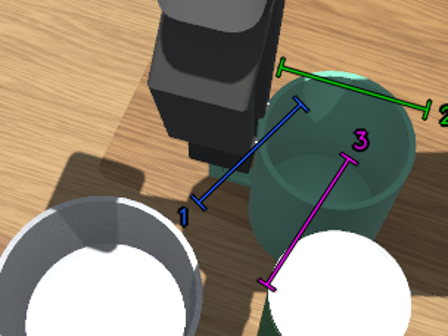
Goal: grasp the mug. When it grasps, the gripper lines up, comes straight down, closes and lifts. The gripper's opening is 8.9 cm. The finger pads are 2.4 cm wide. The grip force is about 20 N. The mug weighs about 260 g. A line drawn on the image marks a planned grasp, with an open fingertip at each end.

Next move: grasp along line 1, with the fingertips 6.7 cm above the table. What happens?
A finger hits the mug on the way in.
